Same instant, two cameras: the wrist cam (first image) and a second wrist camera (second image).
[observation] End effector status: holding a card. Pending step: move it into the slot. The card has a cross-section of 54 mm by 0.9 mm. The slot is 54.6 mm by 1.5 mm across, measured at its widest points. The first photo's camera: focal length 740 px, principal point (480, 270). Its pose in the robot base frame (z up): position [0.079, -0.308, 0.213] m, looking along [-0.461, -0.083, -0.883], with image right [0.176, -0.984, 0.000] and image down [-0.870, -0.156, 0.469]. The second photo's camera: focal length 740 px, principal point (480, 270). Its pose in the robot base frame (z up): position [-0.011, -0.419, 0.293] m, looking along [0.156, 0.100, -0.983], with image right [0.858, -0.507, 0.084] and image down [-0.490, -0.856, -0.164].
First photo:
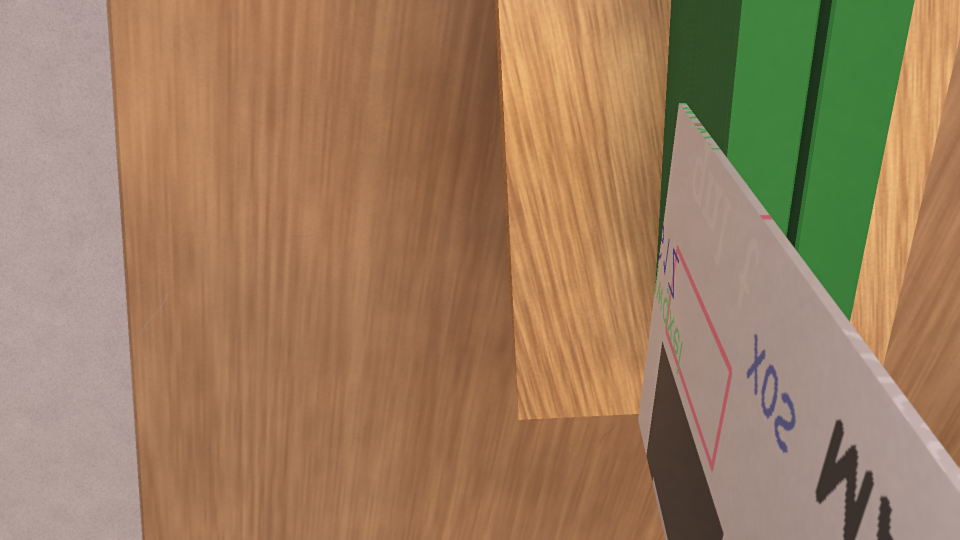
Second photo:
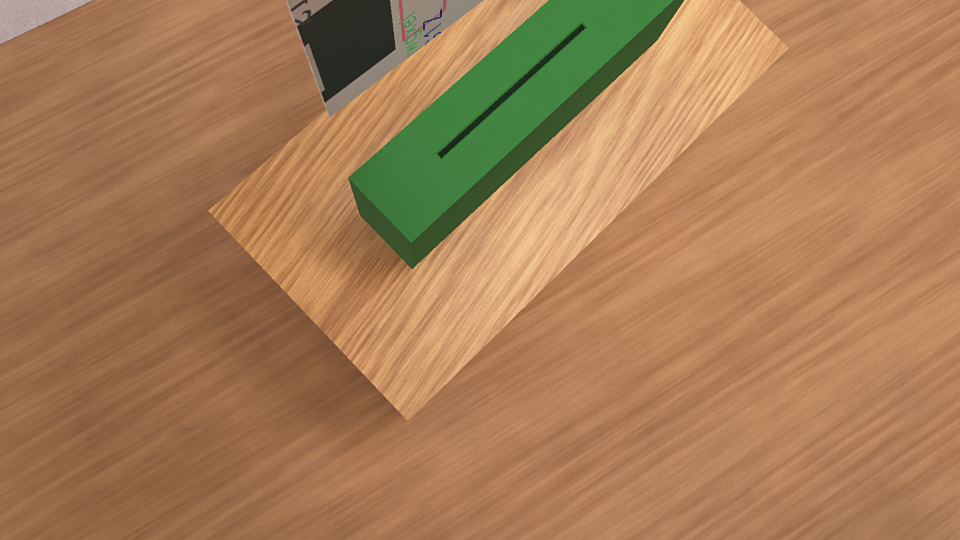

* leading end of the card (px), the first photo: (659, 278)
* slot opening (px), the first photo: (804, 156)
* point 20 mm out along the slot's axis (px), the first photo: (866, 209)
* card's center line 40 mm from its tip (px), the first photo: (725, 465)
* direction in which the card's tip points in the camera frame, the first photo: [0.04, -0.47, 0.88]
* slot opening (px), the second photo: (513, 88)
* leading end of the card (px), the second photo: (412, 52)
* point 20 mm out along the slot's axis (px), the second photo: (524, 55)
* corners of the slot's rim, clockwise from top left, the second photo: (439, 151), (579, 24), (583, 28), (443, 155)
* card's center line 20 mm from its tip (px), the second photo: (409, 10)
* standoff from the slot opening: 7.7 mm
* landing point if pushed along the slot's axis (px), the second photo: (412, 65)
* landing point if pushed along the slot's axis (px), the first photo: (648, 255)

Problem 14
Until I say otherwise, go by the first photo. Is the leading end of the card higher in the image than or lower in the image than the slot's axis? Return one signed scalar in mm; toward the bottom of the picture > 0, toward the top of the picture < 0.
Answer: 16.7

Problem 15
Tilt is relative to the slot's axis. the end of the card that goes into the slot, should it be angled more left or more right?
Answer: left

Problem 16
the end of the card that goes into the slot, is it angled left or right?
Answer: right

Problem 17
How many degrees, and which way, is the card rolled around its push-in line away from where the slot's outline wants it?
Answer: 4° clockwise.

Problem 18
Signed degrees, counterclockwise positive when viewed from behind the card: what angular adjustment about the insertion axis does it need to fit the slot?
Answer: +4

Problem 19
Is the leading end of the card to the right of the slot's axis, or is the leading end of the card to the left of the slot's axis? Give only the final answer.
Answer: left

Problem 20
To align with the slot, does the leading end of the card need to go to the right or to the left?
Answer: right

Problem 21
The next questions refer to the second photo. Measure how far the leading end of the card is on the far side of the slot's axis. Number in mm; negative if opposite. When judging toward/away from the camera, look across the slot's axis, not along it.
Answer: 1.8

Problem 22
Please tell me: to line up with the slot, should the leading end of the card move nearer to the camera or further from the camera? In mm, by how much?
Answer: nearer, 1.8 mm
